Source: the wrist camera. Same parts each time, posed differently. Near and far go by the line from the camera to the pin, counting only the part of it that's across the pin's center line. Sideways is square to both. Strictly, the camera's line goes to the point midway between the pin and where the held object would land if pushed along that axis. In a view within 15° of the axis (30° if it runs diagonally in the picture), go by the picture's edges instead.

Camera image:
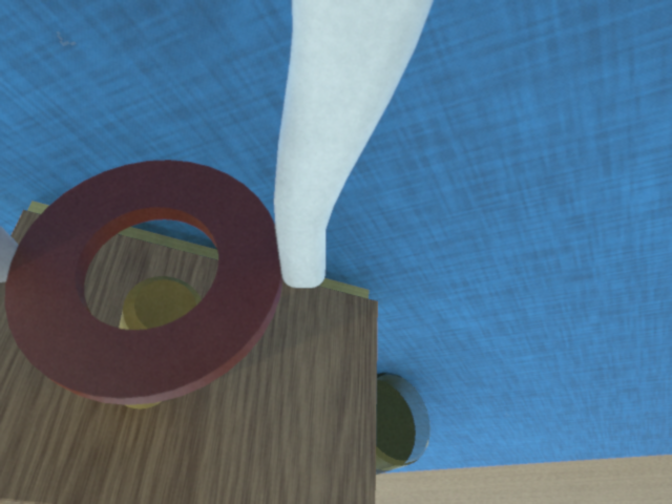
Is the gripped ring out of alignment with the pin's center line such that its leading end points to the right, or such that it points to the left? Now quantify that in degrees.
21° right
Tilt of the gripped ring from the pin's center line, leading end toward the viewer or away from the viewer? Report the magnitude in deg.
6° away
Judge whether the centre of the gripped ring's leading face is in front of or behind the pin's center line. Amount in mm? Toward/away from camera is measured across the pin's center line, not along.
0.7 mm behind
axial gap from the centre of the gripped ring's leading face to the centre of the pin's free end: 9.8 mm

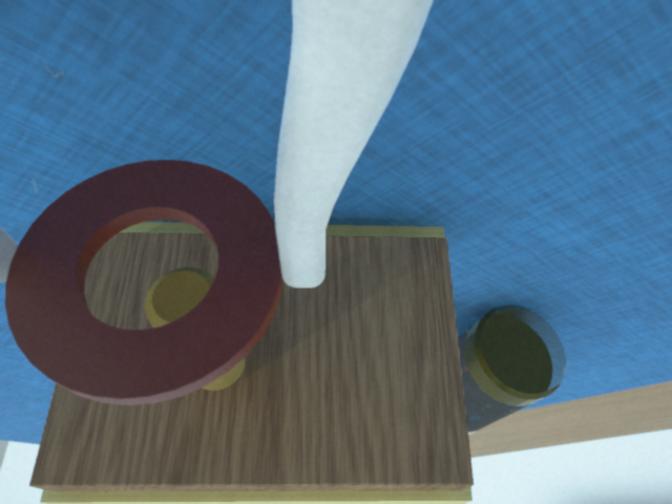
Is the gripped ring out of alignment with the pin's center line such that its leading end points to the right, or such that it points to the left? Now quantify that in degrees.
0°
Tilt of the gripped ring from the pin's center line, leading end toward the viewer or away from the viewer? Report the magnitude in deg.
0°
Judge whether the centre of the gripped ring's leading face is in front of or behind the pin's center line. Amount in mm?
0.4 mm in front
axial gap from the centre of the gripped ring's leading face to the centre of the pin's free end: 13.2 mm

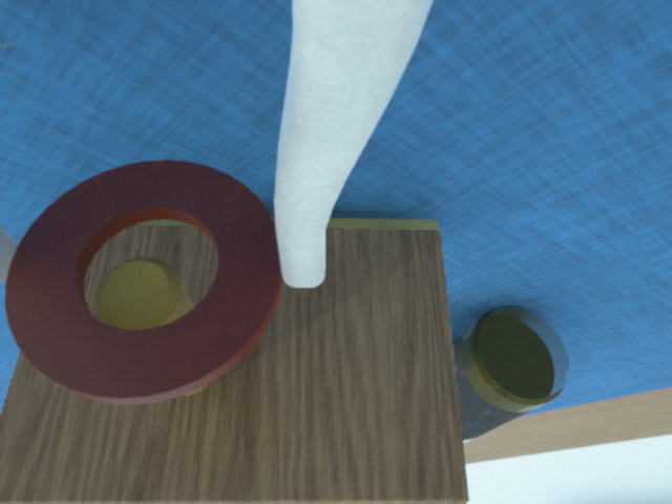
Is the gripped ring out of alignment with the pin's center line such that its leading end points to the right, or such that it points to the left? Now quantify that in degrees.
0°
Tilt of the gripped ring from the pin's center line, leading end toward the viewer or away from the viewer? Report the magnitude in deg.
0°
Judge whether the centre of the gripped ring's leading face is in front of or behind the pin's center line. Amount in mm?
0.5 mm behind
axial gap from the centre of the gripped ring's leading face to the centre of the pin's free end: 0.2 mm

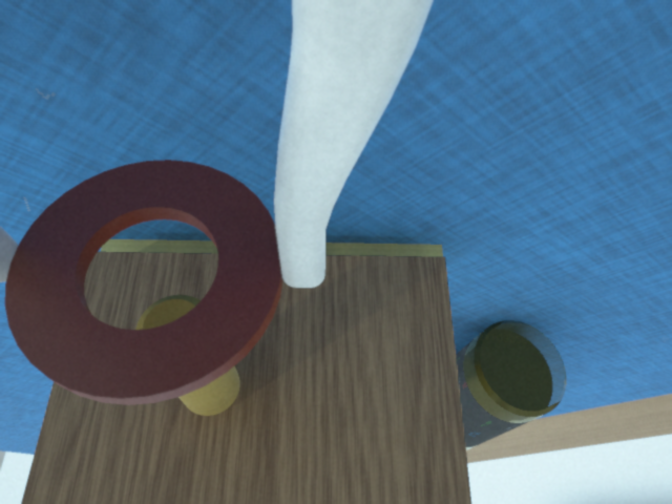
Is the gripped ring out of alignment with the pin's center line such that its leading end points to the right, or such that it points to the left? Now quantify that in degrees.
0°
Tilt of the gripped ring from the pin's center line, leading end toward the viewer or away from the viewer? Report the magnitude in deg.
0°
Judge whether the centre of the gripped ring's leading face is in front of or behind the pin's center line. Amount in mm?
4.3 mm behind
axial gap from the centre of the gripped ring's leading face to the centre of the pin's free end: 13.8 mm

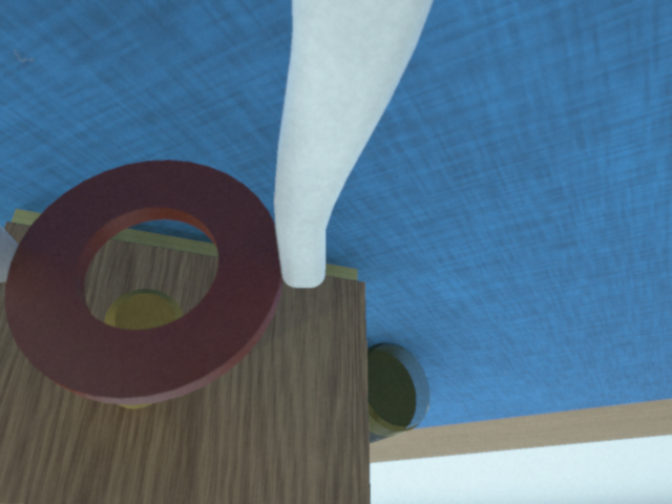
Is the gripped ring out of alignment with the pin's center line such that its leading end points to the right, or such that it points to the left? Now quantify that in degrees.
19° right
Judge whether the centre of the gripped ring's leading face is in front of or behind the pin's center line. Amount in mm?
2.4 mm behind
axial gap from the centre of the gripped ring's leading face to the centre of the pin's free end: 16.4 mm

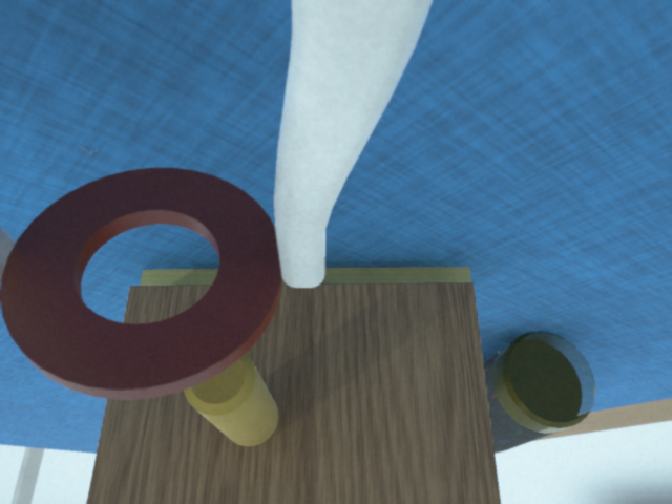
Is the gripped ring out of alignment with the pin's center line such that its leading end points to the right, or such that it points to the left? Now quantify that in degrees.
6° left
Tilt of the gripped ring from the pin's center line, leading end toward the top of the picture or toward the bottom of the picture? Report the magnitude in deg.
8° down
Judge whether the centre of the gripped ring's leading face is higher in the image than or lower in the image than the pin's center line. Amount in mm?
12.1 mm higher
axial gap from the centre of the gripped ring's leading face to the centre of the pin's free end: 25.8 mm

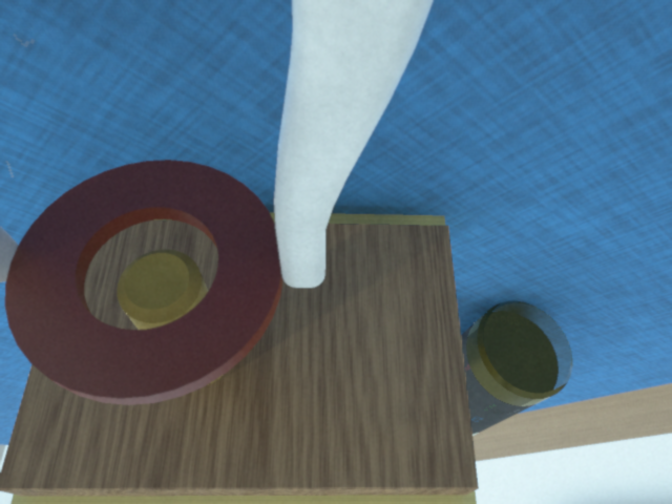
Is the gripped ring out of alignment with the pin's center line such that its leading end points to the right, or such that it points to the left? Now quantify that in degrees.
0°
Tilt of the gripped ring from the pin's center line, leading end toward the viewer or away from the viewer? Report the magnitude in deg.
0°
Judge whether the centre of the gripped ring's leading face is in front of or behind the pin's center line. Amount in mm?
0.0 mm
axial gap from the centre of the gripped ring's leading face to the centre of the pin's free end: 2.0 mm

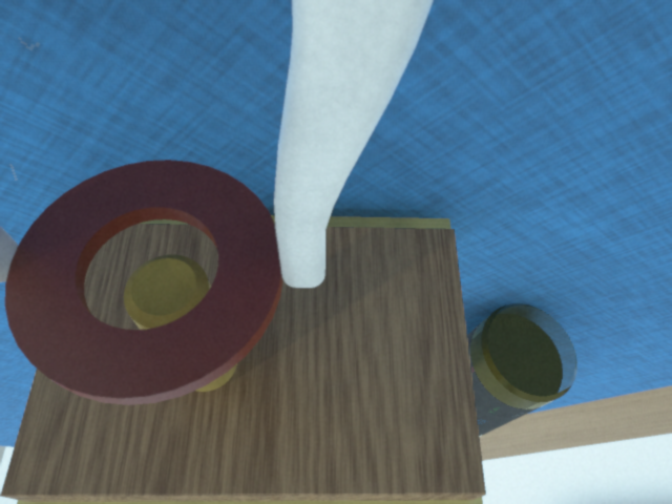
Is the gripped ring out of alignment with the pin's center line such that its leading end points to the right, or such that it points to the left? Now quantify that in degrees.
0°
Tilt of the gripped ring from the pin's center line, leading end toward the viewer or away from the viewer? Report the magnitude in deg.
0°
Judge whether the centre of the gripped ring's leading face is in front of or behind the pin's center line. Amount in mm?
2.0 mm behind
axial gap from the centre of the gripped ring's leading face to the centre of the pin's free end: 1.7 mm
